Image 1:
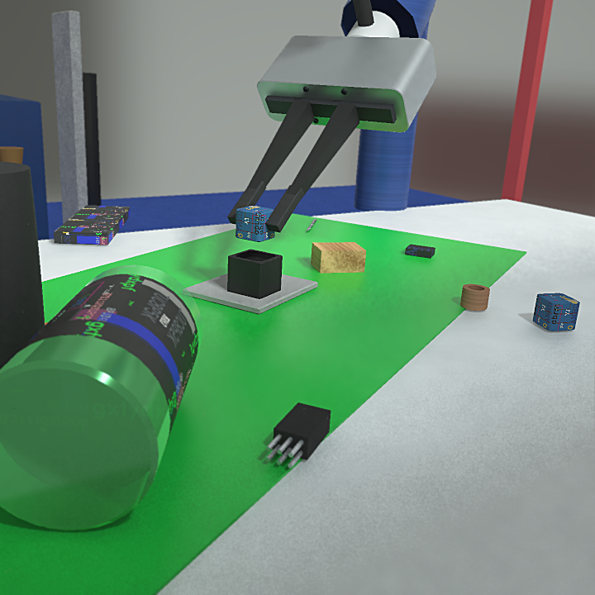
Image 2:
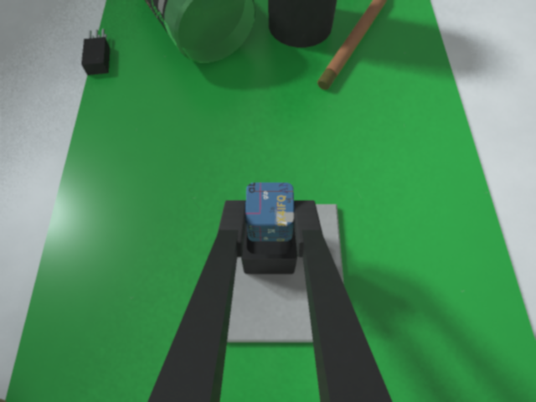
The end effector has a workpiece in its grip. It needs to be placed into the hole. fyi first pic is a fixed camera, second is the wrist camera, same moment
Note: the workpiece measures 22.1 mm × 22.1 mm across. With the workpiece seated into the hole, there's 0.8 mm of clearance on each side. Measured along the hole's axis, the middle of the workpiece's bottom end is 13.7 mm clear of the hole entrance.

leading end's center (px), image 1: (255, 237)
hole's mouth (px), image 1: (255, 255)
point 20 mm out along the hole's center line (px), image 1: (256, 228)
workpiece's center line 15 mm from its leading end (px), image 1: (255, 216)
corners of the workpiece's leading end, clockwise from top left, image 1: (234, 237), (251, 232), (275, 237), (259, 242)
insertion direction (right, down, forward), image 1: [-0.05, 0.95, 0.31]
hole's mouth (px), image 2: (269, 232)
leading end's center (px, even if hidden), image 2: (270, 221)
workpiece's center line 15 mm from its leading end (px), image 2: (270, 208)
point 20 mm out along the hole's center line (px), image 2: (269, 217)
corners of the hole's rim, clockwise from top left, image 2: (247, 212), (290, 212), (291, 254), (246, 253)
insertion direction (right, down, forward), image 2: [0.00, 0.46, 0.89]
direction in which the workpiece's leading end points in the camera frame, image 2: [0.00, 0.46, 0.89]
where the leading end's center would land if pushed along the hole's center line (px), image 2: (269, 231)
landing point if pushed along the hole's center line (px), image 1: (254, 255)

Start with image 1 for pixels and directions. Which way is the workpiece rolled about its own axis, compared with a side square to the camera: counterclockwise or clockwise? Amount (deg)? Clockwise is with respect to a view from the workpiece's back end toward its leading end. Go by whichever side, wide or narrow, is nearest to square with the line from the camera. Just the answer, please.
34 deg clockwise
